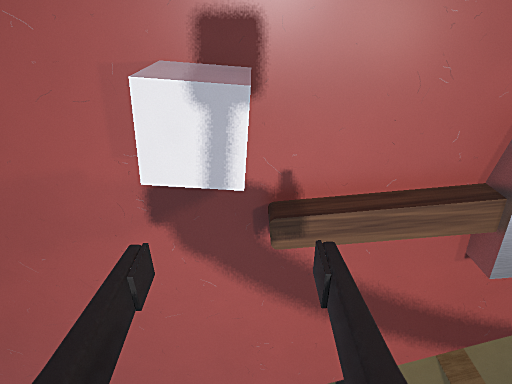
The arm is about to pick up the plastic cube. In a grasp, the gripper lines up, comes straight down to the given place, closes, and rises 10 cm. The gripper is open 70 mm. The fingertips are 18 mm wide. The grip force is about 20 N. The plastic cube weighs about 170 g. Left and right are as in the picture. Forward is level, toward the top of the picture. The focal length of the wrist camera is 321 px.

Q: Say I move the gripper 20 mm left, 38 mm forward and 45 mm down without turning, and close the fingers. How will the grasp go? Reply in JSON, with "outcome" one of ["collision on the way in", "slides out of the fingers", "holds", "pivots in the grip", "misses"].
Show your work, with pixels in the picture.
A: Open fingertips: (125, 138) and (266, 136)
Their height above the table: 62 mm
Way in: clear.
Between the pads: nothing. They close 5 mm short of it.
Answer: {"outcome": "misses"}

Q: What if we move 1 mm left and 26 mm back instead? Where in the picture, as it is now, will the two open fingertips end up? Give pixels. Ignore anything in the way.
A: (158, 300) and (306, 298)

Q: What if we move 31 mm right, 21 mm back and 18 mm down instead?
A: (228, 266) and (364, 264)

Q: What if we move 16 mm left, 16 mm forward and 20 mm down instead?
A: (124, 203) and (275, 201)

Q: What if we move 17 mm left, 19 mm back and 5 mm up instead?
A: (117, 299) and (274, 296)

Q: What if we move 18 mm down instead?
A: (162, 233) and (307, 231)

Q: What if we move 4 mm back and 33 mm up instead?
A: (128, 329) and (328, 326)

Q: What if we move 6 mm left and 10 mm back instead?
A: (142, 276) and (298, 274)
